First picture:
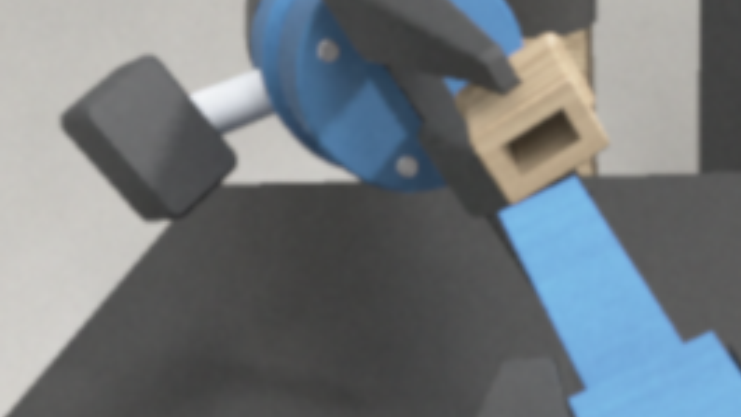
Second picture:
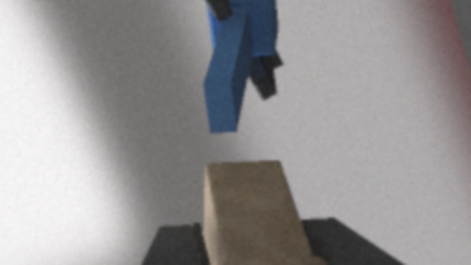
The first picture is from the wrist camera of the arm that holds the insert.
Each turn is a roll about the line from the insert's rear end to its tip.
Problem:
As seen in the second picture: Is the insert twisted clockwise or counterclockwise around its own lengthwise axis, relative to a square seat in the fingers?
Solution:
clockwise
